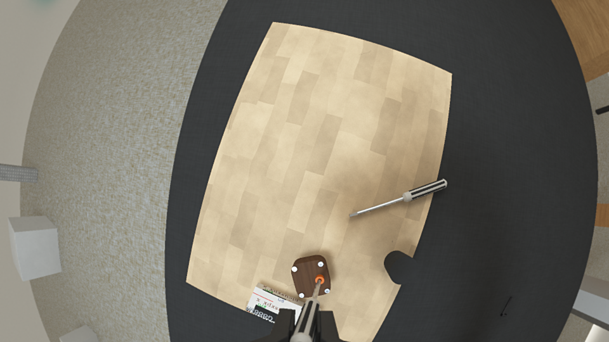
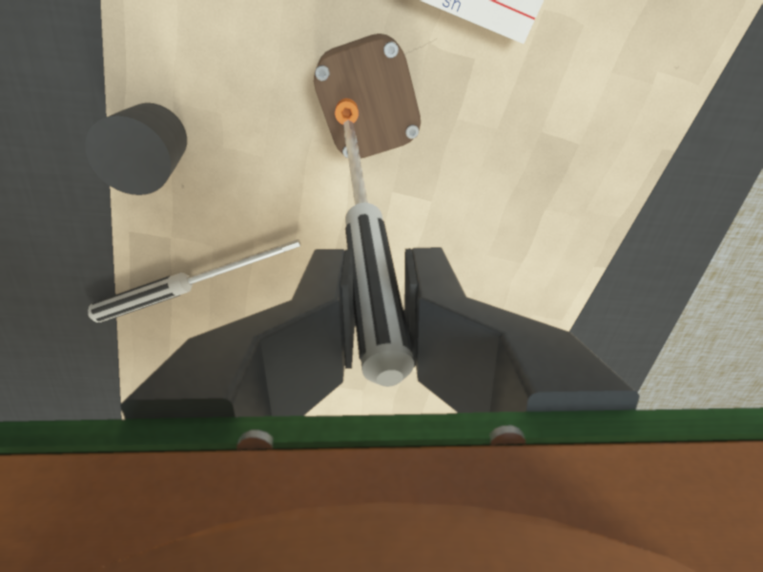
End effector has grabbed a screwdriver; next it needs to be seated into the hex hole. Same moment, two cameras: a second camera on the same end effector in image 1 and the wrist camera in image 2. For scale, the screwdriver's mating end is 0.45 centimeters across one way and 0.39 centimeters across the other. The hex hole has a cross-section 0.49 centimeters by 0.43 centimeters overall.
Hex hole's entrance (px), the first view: [319, 280]
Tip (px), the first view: [319, 281]
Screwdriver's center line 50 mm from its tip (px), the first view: [315, 296]
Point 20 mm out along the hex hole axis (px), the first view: [319, 288]
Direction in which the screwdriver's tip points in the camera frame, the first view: [0.14, 0.22, 0.97]
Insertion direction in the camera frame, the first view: [0.08, 0.07, 0.99]
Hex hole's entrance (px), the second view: [346, 113]
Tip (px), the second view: [348, 124]
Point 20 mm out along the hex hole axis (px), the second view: [346, 126]
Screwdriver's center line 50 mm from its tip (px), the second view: [358, 183]
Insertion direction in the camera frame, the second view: [-0.06, -0.55, 0.83]
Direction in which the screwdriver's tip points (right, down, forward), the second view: [-0.12, -0.66, 0.74]
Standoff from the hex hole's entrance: 7.8 mm
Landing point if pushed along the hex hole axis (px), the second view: [348, 119]
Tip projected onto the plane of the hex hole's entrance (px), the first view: [319, 278]
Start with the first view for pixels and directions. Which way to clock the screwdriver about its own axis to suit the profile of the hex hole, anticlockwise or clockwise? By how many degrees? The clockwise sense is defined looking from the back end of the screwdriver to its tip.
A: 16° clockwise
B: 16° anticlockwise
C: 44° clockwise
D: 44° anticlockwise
B
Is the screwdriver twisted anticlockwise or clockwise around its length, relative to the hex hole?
Clockwise
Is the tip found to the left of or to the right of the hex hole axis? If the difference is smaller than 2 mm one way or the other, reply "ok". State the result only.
ok
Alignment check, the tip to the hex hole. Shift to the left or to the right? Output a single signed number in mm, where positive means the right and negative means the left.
0.6
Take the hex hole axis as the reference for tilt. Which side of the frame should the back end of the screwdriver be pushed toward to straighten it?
Right
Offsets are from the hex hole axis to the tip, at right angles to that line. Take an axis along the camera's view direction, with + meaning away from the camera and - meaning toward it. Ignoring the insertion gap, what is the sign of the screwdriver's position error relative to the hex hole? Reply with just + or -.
-
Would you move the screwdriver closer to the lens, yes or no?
No
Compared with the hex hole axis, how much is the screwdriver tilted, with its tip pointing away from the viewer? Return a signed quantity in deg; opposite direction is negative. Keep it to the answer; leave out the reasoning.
8
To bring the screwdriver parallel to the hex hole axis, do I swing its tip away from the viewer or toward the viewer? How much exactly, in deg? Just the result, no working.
Toward, 8°
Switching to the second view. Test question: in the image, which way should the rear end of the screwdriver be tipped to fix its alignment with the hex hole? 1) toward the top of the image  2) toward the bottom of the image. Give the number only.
1
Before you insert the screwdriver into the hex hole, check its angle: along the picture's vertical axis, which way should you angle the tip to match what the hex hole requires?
Down
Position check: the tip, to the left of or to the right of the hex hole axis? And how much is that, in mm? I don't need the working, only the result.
Right, 0.7 mm
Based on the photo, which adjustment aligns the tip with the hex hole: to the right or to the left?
Left
